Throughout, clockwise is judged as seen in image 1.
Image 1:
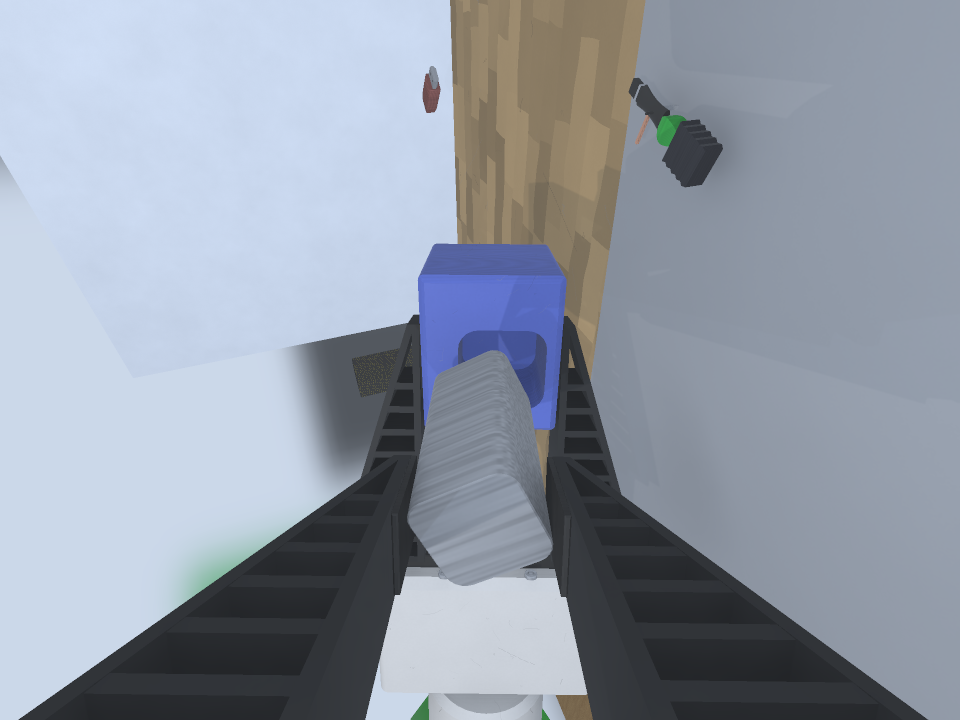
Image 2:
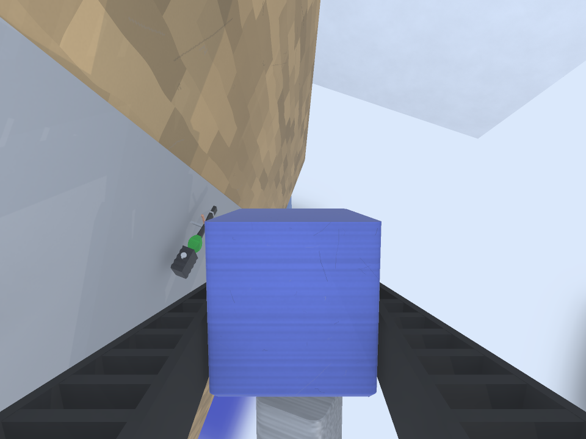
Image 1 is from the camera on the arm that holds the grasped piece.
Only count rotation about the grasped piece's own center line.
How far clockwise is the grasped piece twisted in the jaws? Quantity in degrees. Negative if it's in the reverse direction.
-26.9
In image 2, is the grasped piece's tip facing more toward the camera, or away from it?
Toward
